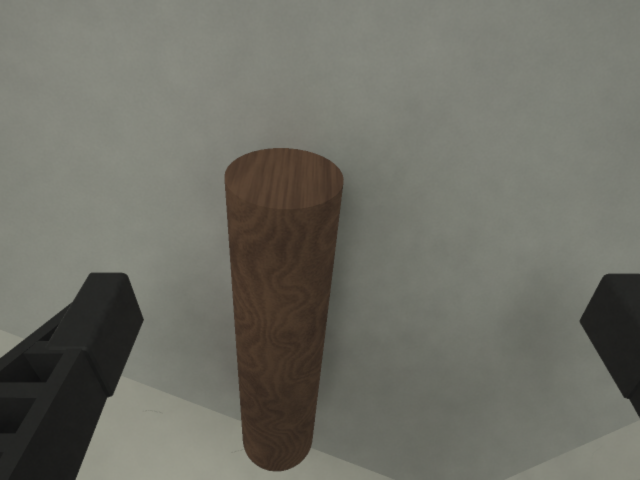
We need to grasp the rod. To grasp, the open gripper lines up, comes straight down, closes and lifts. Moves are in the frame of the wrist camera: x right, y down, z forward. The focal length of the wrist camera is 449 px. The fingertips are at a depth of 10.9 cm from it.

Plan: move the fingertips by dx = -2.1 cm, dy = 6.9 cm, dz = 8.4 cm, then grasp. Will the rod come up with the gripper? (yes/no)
yes

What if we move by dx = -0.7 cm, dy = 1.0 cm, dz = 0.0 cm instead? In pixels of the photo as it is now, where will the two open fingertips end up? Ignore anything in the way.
[106, 337] and [559, 338]

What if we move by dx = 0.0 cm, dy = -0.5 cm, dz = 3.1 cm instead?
[177, 268] and [529, 269]

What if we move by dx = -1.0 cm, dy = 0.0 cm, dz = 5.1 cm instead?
[168, 279] and [476, 279]

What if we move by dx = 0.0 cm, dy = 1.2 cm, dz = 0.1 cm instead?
[138, 347] and [586, 348]

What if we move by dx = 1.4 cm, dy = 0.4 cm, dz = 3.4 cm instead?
[224, 295] and [569, 295]
